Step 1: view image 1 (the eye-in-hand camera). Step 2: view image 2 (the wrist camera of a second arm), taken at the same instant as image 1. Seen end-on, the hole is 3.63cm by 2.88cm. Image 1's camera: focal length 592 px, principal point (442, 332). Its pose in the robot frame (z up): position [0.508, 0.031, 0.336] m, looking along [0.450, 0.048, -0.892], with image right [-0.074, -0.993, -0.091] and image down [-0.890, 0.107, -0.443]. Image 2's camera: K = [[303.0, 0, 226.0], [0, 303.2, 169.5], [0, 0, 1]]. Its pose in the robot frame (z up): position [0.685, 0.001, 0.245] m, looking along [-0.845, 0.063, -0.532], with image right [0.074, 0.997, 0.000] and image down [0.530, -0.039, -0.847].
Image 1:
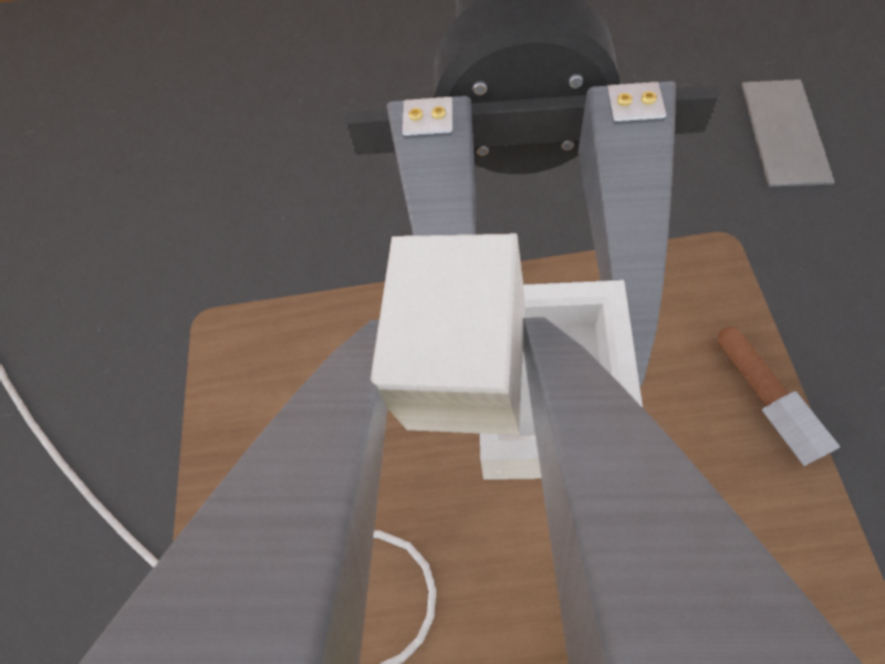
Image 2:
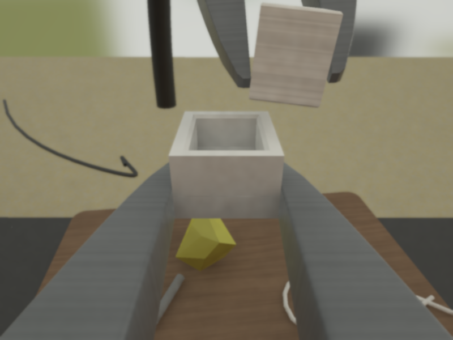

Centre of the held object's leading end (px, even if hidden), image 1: (468, 364)
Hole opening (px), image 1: (556, 365)
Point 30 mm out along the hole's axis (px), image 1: (567, 316)
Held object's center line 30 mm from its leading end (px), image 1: (446, 309)
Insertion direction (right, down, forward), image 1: [0.09, 0.40, 0.91]
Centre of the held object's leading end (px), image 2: (280, 92)
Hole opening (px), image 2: (226, 129)
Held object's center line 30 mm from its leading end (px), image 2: (296, 10)
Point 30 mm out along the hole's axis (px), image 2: (226, 54)
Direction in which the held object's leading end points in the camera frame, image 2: [-0.09, 0.86, 0.50]
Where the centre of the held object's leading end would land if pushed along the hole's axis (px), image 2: (277, 125)
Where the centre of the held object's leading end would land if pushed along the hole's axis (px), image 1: (471, 384)

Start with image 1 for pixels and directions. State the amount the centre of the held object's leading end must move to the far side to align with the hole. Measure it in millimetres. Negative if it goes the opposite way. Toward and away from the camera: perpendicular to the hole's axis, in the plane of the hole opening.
6.9

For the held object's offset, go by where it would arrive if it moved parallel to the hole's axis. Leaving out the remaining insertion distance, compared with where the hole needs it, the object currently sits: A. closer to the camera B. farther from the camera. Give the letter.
A

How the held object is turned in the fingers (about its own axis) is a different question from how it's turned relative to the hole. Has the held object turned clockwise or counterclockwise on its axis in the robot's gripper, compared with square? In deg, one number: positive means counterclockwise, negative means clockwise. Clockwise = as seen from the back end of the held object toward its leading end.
-6

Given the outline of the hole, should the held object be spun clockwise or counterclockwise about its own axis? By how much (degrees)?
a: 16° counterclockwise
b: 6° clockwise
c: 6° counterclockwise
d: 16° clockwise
c

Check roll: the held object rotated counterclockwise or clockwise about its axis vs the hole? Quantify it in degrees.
Clockwise, 6°

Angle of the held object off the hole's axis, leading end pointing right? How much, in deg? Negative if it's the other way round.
5

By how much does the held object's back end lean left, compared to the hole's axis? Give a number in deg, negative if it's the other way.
5

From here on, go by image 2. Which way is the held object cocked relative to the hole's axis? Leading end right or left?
Left

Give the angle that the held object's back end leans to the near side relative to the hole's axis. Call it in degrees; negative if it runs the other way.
0
